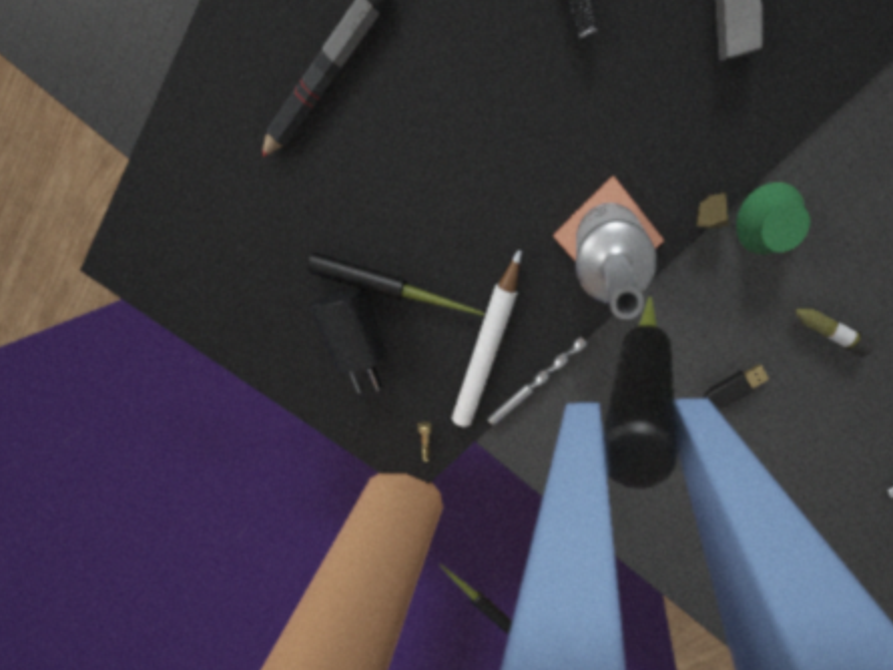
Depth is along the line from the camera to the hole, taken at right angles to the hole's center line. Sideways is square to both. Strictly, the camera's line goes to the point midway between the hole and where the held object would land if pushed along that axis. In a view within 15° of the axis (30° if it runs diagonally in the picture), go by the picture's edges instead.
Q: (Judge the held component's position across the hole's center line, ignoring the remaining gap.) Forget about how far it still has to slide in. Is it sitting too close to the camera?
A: Yes
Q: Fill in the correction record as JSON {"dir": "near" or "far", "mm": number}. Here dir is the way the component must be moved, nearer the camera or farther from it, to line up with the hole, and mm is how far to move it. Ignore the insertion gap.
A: {"dir": "far", "mm": 1.8}
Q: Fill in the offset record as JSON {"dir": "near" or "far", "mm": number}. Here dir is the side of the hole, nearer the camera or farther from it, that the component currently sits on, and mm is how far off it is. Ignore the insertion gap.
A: {"dir": "near", "mm": 1.8}
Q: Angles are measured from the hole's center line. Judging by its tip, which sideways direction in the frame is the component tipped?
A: Right
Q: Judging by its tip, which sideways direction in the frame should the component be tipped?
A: Left
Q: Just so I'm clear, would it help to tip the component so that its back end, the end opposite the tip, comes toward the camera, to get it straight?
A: No
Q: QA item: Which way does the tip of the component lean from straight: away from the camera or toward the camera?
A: The tip leans 6° away from the camera.
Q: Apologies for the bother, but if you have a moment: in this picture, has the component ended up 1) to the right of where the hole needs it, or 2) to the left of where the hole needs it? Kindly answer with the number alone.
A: 1
